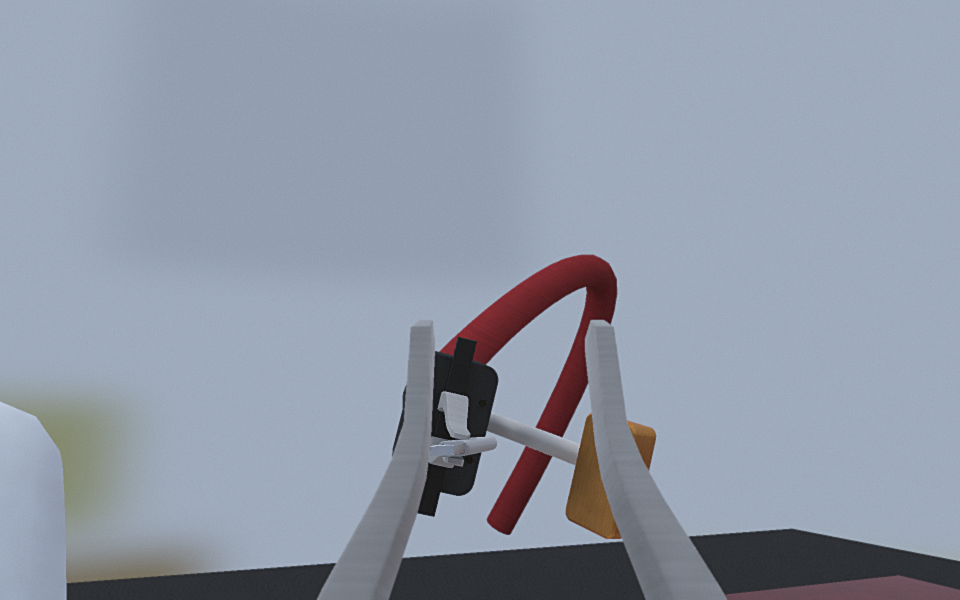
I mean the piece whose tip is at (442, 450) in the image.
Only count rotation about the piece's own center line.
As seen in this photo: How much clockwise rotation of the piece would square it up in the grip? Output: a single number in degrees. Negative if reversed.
19
